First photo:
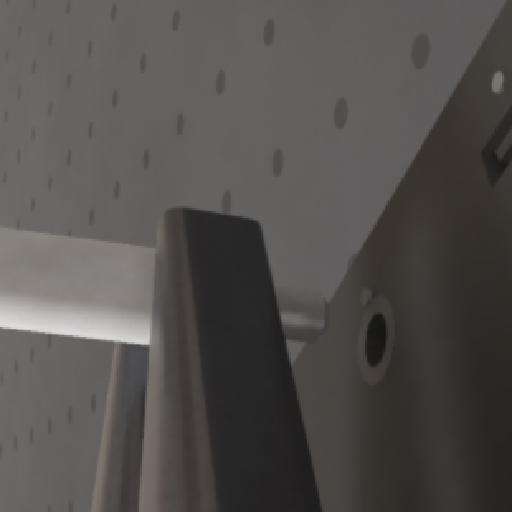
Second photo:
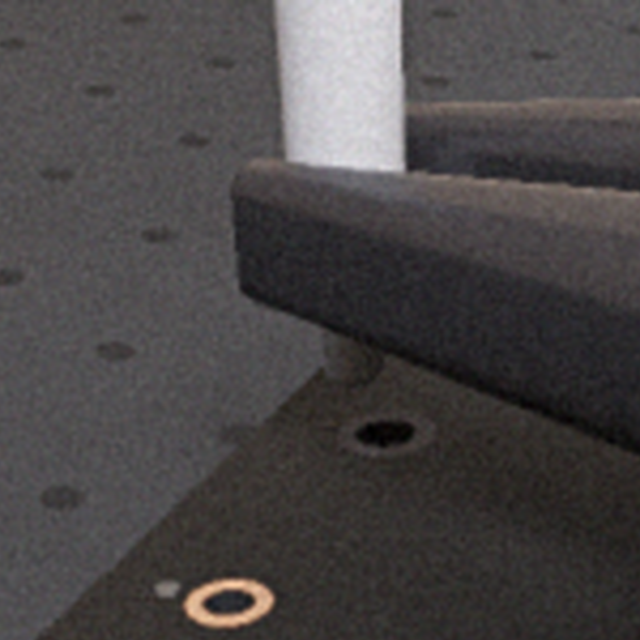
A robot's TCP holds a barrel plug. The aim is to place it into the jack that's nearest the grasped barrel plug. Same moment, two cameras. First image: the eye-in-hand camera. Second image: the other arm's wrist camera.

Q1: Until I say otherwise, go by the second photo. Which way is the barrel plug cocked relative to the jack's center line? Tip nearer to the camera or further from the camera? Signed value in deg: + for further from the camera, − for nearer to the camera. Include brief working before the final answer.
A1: If it were straight, the barrel plug would be seen about 67° from end-on
It's seen about 66° from end-on
Its rear end leans 67 - 66 = 1° nearer to the camera, so its tip points further from the camera
So: 1
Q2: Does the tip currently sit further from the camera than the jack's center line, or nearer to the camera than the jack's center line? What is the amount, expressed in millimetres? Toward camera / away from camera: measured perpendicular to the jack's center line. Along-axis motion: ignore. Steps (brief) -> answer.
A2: The second photo: tip at (355, 377), jack at (385, 433)
The first photo: tip at (323, 318), jack at (376, 339)
Let g be the gap along the axis, d the offset away from the second photo's camera, and s the offset to the right in the second photo
s ≈ -2.7 mm
In the second photo it looks 5.0 mm out along the axis: 0.91 g + 0.41 d = 5.0
In the first photo it looks -1.4 mm across the axis (down is positive): -0.89 d + 0.45 s = -1.4
Solving: g = 5.4 mm, d = 0.2 mm
So: Further, 0.2 mm
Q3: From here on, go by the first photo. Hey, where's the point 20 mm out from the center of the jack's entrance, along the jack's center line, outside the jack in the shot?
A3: (196, 313)
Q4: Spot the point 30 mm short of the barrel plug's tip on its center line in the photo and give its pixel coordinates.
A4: (47, 282)
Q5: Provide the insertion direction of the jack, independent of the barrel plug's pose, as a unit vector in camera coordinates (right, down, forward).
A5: [0.96, 0.18, 0.22]
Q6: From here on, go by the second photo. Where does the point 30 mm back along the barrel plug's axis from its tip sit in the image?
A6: (337, 10)
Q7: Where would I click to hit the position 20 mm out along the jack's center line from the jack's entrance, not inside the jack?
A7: (379, 209)
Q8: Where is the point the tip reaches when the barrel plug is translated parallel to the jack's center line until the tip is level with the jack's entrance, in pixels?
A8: (357, 434)
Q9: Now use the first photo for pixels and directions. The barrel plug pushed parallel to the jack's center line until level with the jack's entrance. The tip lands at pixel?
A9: (369, 325)
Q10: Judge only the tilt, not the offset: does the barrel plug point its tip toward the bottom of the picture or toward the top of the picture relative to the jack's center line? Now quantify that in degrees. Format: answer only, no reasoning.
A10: Up, 1 degree
